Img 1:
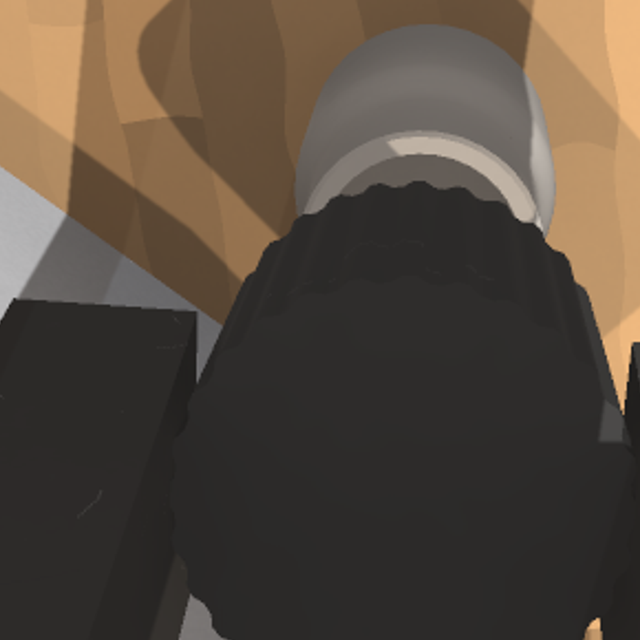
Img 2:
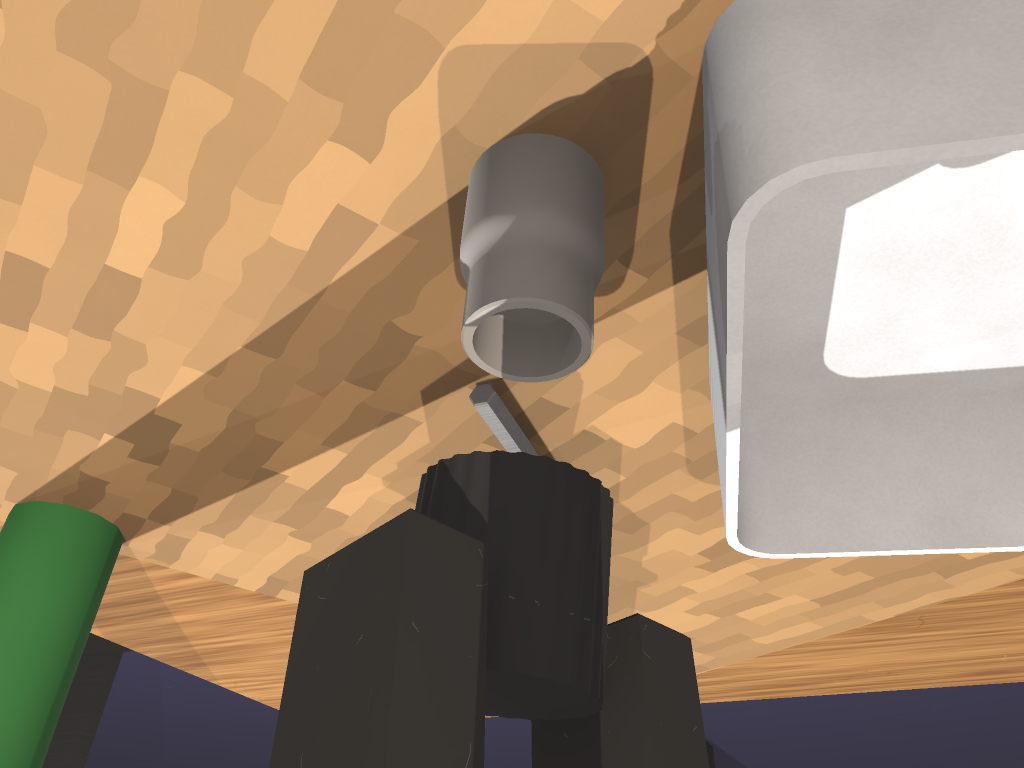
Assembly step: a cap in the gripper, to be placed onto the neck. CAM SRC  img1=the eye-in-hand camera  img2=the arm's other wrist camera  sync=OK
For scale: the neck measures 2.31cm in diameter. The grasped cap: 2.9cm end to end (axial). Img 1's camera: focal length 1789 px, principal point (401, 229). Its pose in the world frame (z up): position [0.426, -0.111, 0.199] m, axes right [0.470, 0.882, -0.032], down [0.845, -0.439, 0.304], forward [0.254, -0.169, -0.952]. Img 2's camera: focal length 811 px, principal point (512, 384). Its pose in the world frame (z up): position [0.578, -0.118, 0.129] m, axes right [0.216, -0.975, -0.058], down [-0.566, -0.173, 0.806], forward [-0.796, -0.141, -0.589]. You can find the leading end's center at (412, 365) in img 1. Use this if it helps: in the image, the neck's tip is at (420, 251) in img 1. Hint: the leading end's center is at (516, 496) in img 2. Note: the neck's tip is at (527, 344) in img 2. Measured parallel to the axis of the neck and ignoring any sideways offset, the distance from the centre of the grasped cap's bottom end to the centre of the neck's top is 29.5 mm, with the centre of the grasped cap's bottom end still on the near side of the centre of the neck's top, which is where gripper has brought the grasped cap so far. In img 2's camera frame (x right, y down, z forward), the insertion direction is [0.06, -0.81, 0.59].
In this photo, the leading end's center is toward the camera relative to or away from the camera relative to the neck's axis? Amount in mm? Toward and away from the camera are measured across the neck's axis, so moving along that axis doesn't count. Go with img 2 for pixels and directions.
0 mm
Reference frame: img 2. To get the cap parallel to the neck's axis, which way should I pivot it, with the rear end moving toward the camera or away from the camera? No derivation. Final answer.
toward
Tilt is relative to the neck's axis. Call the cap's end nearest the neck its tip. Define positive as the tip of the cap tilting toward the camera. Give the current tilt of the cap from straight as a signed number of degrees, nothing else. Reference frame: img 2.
4
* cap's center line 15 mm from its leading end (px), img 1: (407, 429)
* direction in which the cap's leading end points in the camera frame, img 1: [0.03, -0.22, 0.97]
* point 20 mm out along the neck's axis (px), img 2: (521, 442)
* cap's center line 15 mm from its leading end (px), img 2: (504, 592)
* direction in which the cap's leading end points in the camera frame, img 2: [0.11, -0.84, 0.54]
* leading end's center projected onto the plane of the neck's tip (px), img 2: (525, 345)
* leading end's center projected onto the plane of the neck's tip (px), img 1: (420, 247)
